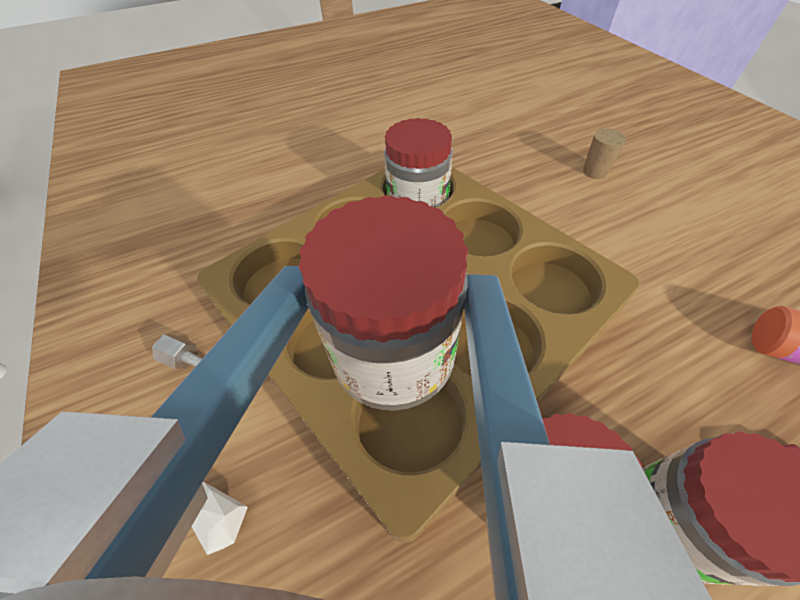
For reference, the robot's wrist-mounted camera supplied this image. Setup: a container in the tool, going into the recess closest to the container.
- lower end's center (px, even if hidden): (393, 352)
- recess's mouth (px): (410, 411)
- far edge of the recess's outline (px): (406, 360)
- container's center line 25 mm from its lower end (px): (391, 323)
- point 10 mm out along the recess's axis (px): (409, 404)
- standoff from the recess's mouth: 55 mm
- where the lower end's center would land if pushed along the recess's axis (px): (398, 397)
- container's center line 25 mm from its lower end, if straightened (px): (391, 323)
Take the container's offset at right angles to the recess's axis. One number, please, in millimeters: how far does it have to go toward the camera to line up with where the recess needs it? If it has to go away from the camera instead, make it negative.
+8 mm
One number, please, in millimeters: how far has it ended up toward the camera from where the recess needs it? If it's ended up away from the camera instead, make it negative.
-8 mm
